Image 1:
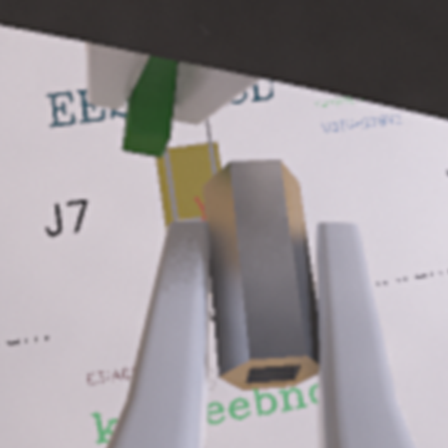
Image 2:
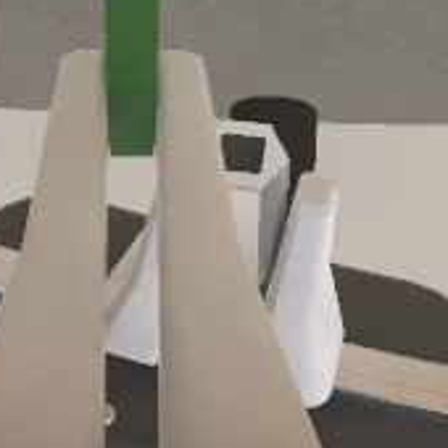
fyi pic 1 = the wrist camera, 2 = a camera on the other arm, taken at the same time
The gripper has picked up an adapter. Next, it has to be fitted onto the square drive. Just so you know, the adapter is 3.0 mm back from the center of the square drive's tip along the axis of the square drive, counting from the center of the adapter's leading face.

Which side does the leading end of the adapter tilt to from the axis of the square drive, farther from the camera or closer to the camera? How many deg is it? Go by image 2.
3° farther

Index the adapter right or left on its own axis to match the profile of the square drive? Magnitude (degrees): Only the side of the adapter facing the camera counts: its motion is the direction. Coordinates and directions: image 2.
13° right

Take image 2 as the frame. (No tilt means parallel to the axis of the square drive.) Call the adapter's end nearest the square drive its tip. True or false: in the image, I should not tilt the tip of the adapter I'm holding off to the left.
True
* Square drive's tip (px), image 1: [145, 146]
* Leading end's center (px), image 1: [251, 181]
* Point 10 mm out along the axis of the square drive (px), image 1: [139, 207]
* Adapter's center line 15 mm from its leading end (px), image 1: [261, 275]
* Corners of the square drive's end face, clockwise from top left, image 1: [130, 132], [168, 139], [159, 158], [123, 152]
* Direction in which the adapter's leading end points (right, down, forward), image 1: [-0.11, -0.84, 0.53]
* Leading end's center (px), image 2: [241, 153]
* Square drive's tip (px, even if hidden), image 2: [131, 139]
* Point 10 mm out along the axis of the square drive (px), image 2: [131, 177]
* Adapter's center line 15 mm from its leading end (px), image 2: [241, 210]
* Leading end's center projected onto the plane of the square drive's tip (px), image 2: [243, 141]
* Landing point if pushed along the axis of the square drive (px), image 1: [251, 164]

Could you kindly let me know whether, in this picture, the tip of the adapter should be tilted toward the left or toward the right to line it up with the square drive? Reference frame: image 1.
The tip should be tilted toward the right.

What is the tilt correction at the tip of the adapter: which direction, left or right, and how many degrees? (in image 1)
Right, 7°

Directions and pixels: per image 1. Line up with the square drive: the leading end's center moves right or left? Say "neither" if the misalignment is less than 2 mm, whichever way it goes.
Left

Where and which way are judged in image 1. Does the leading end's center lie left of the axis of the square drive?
No
